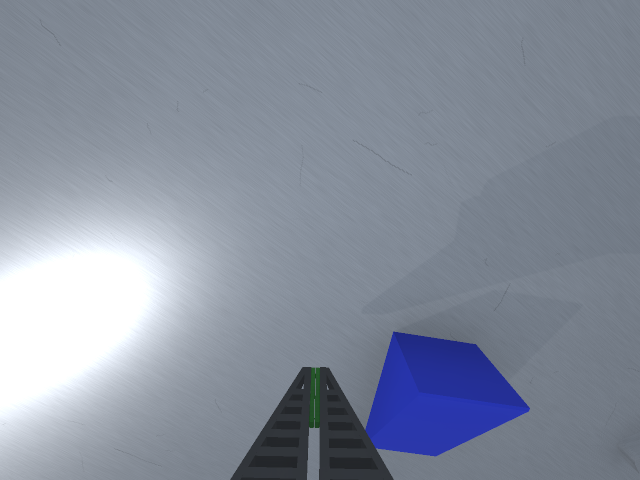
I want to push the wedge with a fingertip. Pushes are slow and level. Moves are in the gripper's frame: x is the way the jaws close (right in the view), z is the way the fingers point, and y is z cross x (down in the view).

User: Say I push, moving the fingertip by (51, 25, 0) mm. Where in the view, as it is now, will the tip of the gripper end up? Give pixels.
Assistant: (405, 409)

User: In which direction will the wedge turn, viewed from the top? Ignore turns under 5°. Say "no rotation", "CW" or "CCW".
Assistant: no rotation
